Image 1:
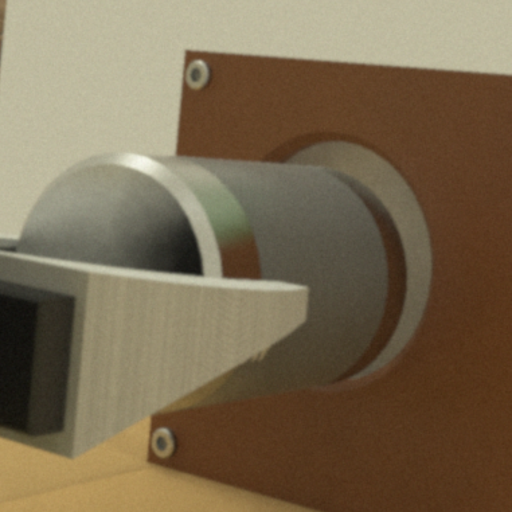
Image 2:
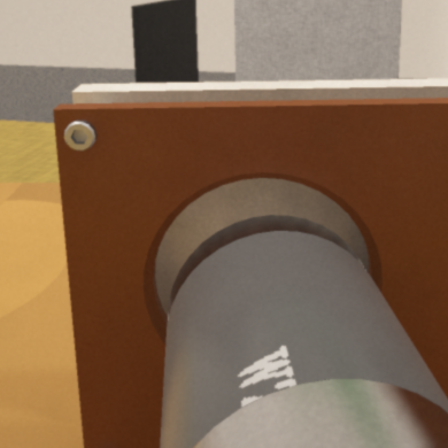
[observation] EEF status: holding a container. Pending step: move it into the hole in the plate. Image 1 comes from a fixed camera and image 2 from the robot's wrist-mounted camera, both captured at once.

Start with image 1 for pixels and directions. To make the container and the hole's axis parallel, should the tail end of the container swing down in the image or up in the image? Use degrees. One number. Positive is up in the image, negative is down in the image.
-1

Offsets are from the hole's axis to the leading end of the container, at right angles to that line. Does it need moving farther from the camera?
Yes.

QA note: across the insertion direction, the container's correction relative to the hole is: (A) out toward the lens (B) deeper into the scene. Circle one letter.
B

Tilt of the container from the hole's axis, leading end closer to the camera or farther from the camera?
Farther

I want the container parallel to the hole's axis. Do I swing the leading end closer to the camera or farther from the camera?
Closer

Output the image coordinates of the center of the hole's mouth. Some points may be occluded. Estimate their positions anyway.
(324, 260)

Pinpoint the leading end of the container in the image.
(315, 275)

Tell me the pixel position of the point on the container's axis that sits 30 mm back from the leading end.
(235, 278)

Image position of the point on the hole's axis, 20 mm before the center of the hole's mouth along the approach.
(265, 264)

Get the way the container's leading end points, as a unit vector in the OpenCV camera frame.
[0.49, 0.11, 0.86]

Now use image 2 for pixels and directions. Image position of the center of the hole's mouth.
(263, 285)

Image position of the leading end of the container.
(270, 307)

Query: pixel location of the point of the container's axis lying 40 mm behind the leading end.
(305, 443)

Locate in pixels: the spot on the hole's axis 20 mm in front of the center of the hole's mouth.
(267, 340)

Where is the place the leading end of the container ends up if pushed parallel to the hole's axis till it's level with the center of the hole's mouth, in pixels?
(269, 296)

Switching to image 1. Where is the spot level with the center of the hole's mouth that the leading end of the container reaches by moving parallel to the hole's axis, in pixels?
(328, 274)

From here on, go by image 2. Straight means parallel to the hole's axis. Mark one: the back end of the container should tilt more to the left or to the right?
left

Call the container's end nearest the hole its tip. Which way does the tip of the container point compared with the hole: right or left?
Left

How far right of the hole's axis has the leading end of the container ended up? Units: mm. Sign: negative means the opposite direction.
1

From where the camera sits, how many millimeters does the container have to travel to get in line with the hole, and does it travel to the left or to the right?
1 mm, to the left
